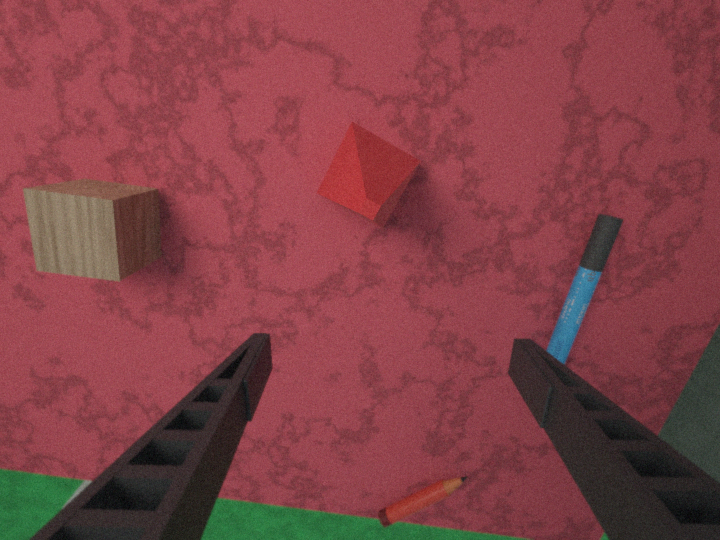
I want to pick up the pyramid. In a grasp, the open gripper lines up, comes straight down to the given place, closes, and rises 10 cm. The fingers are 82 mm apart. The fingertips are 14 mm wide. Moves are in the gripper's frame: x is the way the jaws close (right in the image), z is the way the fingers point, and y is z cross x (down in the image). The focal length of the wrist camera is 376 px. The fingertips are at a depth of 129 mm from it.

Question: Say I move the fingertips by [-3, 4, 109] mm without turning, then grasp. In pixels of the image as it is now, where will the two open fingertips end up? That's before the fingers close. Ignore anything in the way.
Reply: [308, 261] and [440, 263]

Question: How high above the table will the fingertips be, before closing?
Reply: 58 mm

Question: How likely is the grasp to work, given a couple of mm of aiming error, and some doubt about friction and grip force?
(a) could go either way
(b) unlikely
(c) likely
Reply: b

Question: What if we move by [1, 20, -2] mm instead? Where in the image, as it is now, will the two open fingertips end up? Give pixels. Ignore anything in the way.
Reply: [276, 403] and [506, 408]

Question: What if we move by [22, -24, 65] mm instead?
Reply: [345, 236] and [515, 240]

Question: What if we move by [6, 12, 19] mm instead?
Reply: [300, 351] and [505, 355]

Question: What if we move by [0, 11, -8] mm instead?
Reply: [268, 394] and [514, 399]
